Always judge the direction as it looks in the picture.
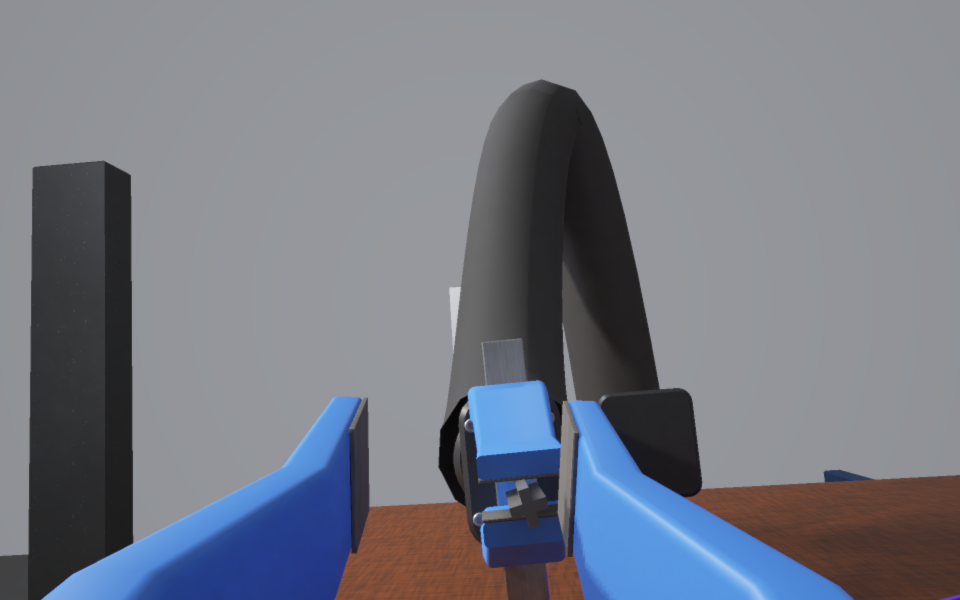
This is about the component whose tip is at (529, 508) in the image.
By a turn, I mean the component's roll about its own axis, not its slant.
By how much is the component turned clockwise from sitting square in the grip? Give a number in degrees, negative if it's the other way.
-12

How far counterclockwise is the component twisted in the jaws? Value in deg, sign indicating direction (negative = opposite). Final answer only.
12
